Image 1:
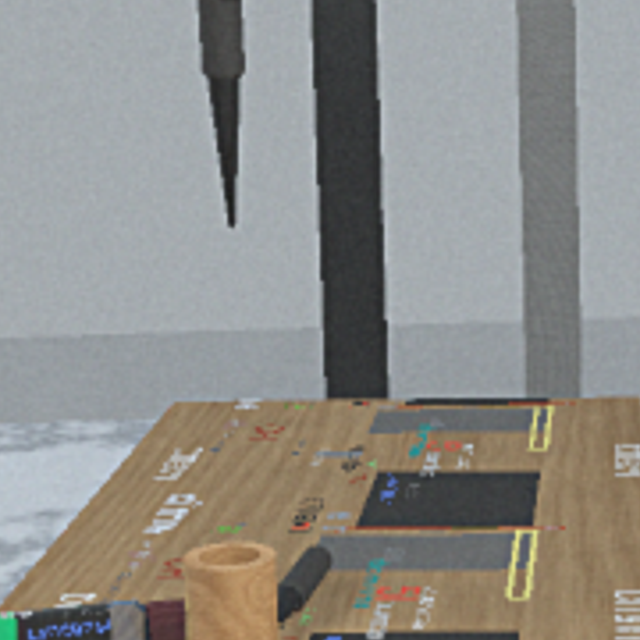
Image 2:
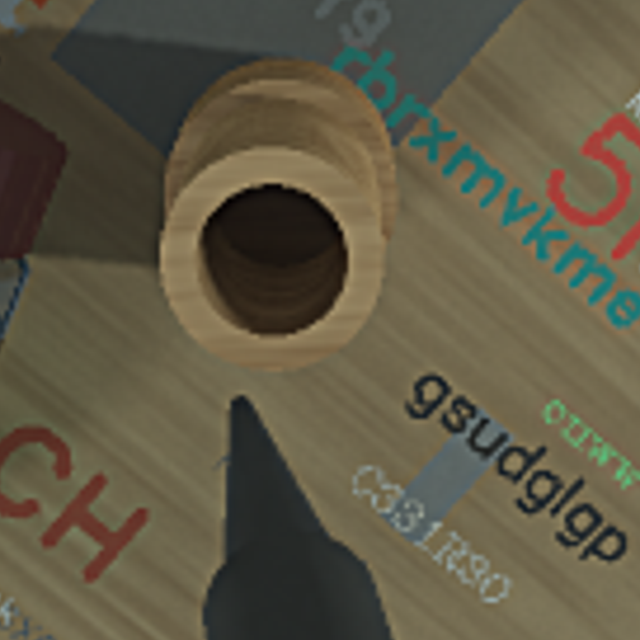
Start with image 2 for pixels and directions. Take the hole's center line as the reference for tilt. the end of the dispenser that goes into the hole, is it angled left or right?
left

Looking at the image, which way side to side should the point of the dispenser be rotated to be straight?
Right

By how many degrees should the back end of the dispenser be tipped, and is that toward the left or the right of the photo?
6.4°, toward the left.

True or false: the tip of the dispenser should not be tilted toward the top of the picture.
True

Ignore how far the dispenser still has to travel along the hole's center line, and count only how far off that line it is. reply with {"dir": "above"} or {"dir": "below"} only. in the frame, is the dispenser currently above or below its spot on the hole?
{"dir": "above"}

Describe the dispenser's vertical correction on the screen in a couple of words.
Move it down
